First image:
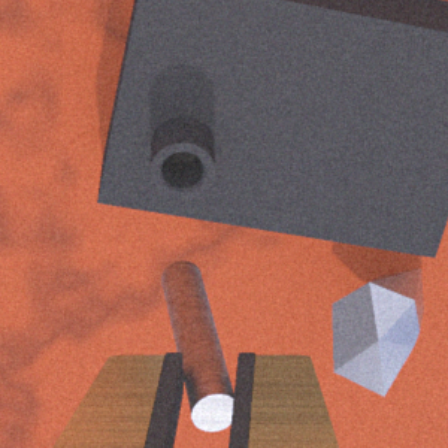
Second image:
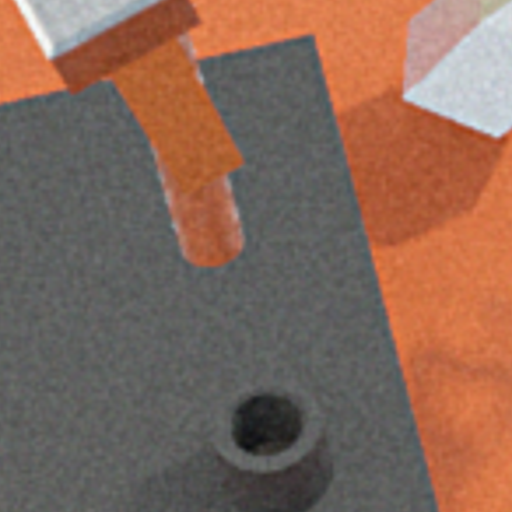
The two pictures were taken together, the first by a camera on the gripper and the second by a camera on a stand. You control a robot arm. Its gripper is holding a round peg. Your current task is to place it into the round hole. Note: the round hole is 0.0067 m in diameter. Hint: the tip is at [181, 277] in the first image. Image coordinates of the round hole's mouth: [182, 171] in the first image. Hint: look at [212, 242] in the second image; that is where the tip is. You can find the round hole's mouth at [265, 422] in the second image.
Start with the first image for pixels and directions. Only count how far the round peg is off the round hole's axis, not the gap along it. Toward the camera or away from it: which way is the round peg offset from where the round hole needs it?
Toward
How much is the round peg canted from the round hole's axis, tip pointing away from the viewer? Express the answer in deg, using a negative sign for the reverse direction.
-0.1
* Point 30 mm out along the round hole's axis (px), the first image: [181, 280]
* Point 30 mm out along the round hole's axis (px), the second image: [225, 243]
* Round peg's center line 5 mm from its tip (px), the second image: [201, 204]
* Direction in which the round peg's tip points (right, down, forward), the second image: [0.08, 0.59, 0.80]
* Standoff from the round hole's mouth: 31.0 mm
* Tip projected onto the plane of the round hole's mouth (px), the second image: [254, 428]
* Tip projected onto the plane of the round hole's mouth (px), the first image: [182, 165]
